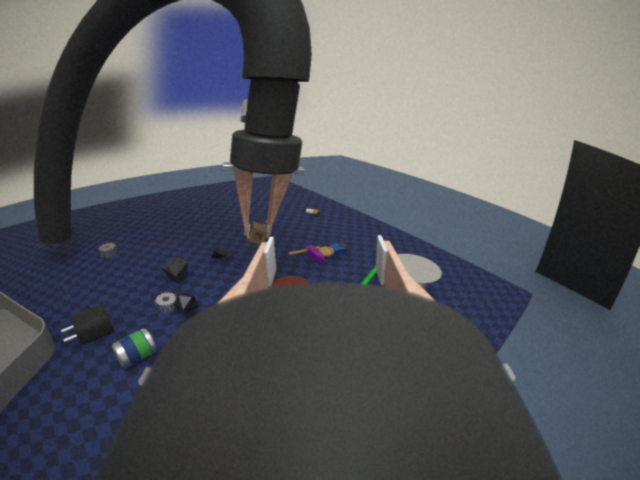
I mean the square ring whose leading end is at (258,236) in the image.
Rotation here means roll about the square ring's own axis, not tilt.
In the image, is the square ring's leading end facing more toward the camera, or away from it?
Toward

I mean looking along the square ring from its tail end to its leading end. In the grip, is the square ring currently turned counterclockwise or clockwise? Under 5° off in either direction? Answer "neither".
Counterclockwise

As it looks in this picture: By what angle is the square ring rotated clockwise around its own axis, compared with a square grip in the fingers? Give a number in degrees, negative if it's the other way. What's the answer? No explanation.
20

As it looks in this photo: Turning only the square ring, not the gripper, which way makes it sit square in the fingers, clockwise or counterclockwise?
Counterclockwise

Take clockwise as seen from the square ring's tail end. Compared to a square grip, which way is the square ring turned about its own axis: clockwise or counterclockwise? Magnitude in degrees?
Counterclockwise, 20°
